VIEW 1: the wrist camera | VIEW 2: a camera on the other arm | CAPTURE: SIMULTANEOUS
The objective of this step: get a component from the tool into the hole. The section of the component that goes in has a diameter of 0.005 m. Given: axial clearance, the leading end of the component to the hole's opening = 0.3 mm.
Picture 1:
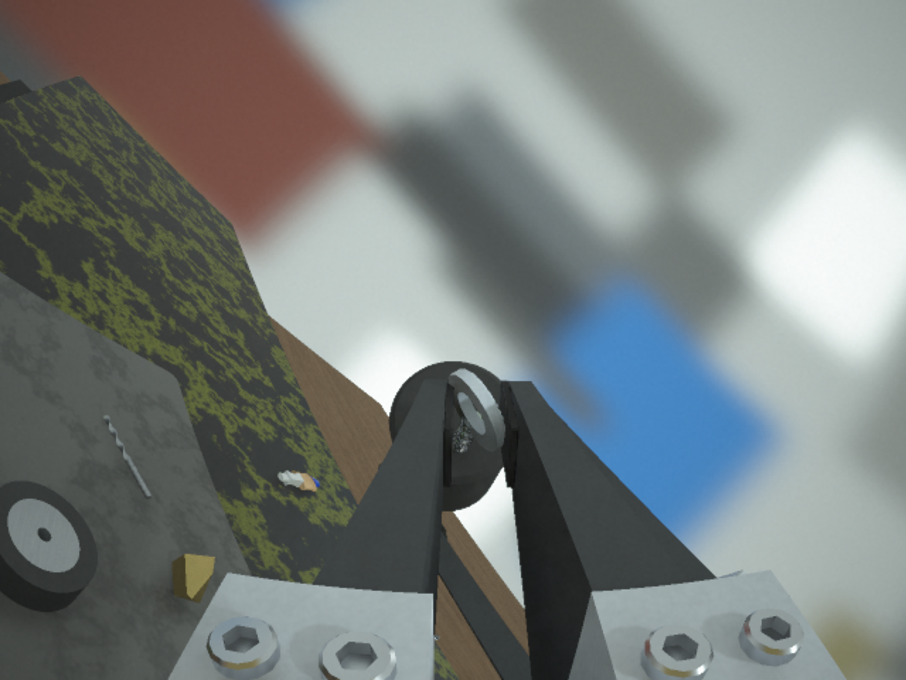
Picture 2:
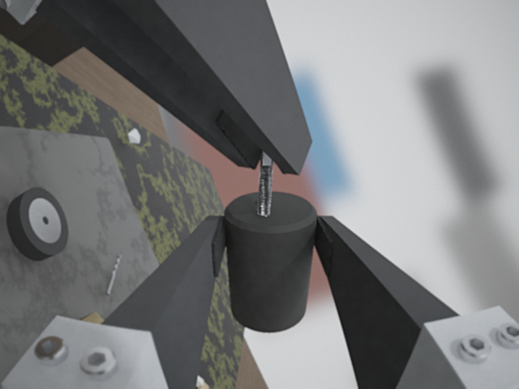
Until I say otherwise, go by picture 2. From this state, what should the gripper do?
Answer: Swing the component's back end 3° to the left and 3° further from the camera, pivoting on its tip. Move the component 1.2 mm to the left and 11.5 mm further from the camera. Then guide it straight in.
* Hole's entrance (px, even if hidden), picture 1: [436, 414]
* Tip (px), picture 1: [460, 444]
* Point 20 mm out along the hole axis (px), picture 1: [437, 389]
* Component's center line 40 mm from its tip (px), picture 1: [483, 396]
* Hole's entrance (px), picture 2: [260, 202]
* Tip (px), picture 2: [263, 213]
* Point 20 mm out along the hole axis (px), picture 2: [260, 157]
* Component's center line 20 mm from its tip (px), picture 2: [266, 165]
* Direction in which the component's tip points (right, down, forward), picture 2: [-0.05, 0.91, 0.41]
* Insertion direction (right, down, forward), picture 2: [0.00, 0.93, 0.37]
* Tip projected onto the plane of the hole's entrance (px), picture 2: [263, 214]
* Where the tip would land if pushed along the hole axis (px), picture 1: [460, 444]
